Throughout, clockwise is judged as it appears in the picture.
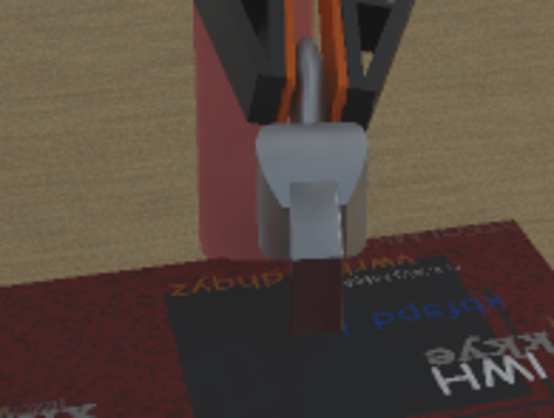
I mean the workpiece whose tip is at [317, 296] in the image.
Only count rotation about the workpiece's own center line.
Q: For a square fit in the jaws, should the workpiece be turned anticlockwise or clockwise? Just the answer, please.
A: Clockwise
